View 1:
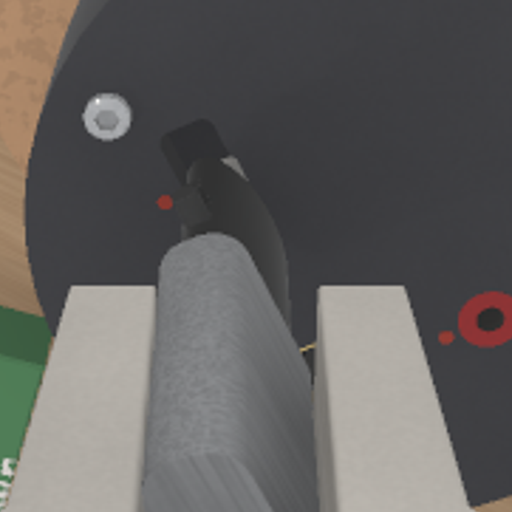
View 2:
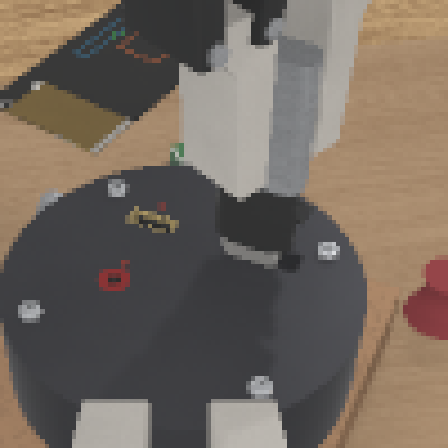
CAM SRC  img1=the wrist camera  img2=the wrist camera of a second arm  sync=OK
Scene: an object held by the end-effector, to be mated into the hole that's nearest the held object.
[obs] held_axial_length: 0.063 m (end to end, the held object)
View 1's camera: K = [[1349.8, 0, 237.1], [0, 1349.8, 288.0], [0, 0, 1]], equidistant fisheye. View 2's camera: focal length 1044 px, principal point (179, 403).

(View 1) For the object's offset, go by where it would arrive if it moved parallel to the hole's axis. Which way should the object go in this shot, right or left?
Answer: It should go left.

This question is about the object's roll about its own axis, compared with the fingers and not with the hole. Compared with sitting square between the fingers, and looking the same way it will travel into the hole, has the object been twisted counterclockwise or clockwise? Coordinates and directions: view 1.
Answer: counterclockwise

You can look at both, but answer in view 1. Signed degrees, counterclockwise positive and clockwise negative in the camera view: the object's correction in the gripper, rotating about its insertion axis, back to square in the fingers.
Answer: -24°

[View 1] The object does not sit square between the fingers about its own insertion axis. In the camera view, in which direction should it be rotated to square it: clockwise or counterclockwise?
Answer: Clockwise

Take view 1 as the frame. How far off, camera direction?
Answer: 3.4 mm too far from the camera.

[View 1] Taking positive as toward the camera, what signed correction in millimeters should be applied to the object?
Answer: +3.4 mm
